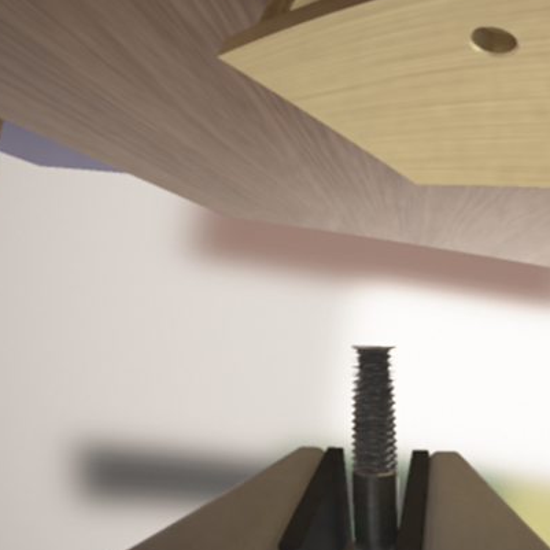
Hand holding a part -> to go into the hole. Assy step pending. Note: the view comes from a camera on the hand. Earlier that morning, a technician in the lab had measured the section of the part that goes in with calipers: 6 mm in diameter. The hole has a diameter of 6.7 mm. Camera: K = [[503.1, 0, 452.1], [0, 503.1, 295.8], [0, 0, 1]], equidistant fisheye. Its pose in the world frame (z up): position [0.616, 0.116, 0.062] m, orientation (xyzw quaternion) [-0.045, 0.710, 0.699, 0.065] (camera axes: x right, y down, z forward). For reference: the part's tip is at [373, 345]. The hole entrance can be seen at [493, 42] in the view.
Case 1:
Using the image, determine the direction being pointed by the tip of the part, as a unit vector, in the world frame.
[0.16, 0.08, -0.98]
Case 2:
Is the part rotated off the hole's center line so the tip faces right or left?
left
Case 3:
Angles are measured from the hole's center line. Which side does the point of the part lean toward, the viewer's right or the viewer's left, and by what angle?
The viewer's left, 12°
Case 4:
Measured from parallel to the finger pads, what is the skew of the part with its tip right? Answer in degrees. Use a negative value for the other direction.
0
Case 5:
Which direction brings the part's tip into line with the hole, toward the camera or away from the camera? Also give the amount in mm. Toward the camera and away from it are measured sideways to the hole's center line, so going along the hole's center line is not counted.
1.4 mm toward
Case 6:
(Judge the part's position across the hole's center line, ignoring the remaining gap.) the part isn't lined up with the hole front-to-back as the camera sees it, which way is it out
back, away from the camera
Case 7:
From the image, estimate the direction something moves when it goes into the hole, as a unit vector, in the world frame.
[-0.05, 0.09, -0.99]
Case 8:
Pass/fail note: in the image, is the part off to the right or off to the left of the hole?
Off to the left
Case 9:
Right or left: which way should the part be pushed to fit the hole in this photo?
It should be pushed to the right.
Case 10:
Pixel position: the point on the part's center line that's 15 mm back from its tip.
[374, 464]
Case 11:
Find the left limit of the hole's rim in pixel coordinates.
[470, 36]
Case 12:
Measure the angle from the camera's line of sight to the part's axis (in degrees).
90
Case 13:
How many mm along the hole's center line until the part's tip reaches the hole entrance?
44.7 mm
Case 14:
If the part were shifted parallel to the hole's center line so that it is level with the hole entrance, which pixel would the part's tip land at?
[449, 37]
